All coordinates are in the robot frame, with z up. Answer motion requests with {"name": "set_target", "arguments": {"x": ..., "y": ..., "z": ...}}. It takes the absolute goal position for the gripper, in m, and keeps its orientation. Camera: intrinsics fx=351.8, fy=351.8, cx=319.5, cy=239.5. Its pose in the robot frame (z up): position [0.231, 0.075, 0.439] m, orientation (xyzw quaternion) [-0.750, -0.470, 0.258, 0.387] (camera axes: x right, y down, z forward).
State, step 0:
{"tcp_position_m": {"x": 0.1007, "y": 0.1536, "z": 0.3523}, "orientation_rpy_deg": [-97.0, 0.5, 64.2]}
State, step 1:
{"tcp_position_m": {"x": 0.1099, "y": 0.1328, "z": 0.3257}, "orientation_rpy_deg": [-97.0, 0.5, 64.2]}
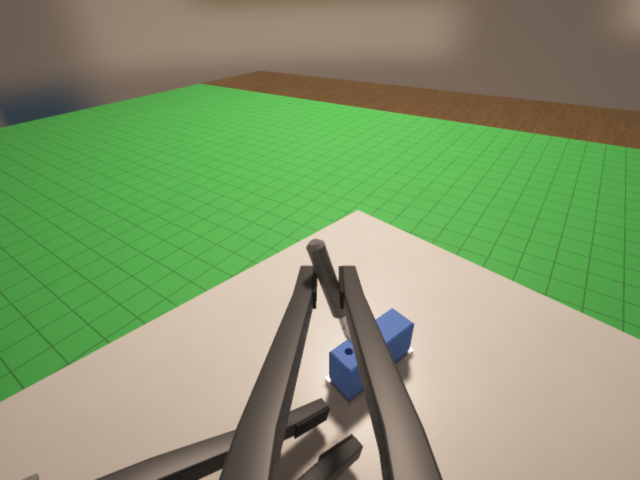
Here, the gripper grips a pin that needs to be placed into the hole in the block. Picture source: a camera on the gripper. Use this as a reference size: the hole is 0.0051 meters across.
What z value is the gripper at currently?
0.3257
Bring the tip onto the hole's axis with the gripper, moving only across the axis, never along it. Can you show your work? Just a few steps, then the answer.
Now at {"x": 0.1099, "y": 0.1328, "z": 0.3257}
Move by {"x": -0.0034, "y": 0.0006, "z": 0.0000}
x: 0.1099 - 0.0034 = 0.1065
y: 0.1328 + 0.0006 = 0.1334
z: 0.3257 + 0.0000 = 0.3257
Answer: {"name": "set_target", "arguments": {"x": 0.1065, "y": 0.1334, "z": 0.3257}}
